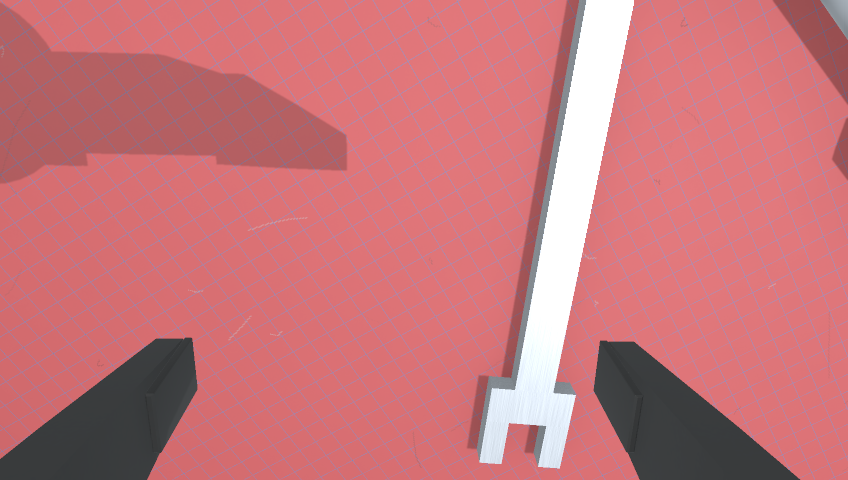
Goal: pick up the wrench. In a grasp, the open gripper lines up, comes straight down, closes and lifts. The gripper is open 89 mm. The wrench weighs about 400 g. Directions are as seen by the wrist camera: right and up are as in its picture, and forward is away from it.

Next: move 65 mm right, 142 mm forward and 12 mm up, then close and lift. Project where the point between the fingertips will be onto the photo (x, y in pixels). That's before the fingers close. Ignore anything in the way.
(555, 273)

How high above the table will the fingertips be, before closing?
6 mm

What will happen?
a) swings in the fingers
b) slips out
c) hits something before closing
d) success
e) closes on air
d

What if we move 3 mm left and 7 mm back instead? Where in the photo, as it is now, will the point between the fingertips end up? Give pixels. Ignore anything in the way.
(384, 370)

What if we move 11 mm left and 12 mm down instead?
(350, 419)

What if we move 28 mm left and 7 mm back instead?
(263, 371)
